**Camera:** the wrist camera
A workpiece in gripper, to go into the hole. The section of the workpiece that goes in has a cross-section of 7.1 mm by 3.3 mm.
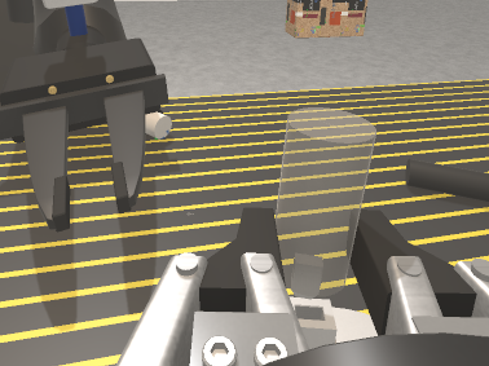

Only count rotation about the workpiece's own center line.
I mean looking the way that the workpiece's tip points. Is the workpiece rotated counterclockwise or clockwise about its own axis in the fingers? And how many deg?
clockwise, 6.7°
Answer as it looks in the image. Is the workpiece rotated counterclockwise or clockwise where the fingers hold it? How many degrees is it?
clockwise, 6.7°
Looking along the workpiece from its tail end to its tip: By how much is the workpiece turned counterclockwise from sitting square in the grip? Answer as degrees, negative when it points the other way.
-6.7
